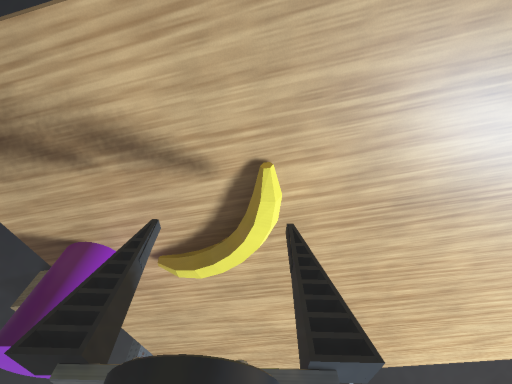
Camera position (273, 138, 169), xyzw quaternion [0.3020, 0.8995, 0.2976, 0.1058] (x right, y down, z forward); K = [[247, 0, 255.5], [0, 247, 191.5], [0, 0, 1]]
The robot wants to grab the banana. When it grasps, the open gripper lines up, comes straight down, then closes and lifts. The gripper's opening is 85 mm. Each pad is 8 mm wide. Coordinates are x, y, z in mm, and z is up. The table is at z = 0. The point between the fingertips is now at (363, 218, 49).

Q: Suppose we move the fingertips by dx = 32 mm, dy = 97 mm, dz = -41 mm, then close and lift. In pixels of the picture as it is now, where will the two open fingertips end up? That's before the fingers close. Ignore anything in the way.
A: (225, 263) and (307, 265)

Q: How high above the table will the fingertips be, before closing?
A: 8 mm

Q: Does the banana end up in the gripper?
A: No.
